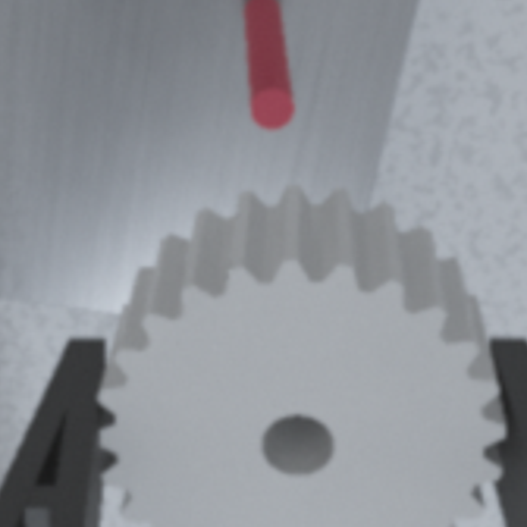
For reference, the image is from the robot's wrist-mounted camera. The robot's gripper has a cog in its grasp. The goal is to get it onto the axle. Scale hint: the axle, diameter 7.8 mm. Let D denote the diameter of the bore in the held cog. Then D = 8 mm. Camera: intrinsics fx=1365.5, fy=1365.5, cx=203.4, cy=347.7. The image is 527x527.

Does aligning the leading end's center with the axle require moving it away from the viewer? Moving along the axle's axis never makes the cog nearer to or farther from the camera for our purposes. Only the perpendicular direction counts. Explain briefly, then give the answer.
Leading end at x=299, y=354, axle at x=272, y=109
Gap along the axis ≈ 82.8 mm
Pushed straight on, it lands at x=271, y=88
Its miss has a component of 21.3 px toward the viewer
Scale that way ≈ 5.36 px/mm
Offset = 21.3 / 5.36 = 4.0 mm
Final answer: yes

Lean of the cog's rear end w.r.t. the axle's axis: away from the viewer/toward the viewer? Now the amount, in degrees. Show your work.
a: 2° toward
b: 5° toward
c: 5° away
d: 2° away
If it were straight, the cog would be seen about 34° from end-on
It's seen about 29° from end-on
Its rear end leans 34 - 29 = 5° toward the viewer, so its leading end points away from the viewer
Final answer: b
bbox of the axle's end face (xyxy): [250, 88, 294, 129]
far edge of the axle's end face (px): x=274, y=129
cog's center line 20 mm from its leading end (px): x=297, y=444
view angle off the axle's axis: 24°
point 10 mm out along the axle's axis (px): x=274, y=133
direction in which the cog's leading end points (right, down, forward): [0.07, -0.49, 0.87]
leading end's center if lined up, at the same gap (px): x=300, y=381
